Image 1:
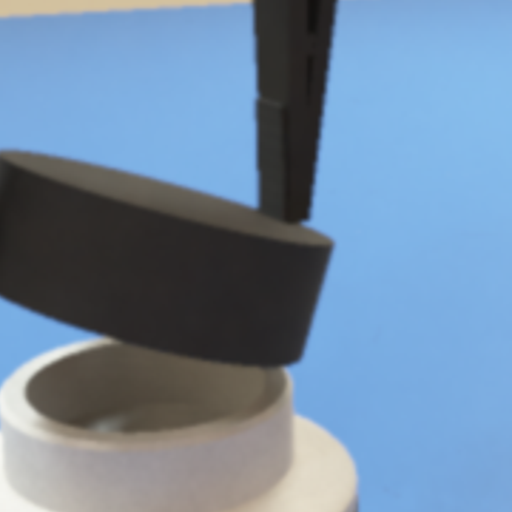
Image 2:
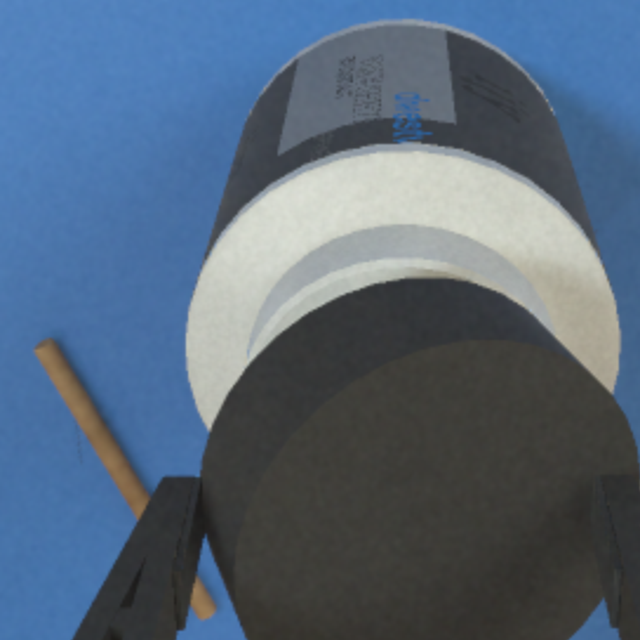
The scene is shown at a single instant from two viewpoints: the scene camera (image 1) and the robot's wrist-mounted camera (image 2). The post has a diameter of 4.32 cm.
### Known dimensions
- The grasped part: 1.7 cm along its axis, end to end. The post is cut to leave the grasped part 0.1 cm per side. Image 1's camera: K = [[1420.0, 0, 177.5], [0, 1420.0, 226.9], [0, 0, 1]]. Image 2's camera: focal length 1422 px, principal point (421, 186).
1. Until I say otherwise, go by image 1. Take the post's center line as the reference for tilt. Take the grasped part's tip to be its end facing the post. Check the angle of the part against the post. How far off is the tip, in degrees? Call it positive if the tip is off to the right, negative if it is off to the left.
-18°

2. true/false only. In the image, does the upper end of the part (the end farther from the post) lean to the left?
false

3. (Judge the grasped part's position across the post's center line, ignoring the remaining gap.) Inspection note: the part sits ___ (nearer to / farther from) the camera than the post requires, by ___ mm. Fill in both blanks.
Nearer to, 0.7 mm

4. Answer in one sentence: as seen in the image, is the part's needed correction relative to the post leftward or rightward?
Its needed correction is rightward.

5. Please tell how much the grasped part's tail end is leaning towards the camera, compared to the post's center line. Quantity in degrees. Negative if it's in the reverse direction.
-9

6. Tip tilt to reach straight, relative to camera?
9° away from the camera.
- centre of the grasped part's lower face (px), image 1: (135, 311)
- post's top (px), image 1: (145, 382)
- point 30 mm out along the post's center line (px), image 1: (134, 184)
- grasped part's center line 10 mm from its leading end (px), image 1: (153, 244)
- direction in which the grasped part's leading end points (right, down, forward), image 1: [-0.26, 0.96, 0.11]
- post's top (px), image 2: (403, 410)
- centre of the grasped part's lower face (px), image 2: (395, 460)
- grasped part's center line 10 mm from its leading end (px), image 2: (424, 503)
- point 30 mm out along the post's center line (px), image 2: (404, 550)
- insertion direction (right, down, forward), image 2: [-0.02, -0.37, 0.93]
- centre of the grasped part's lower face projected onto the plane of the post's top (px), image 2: (395, 412)
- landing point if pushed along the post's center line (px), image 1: (139, 384)
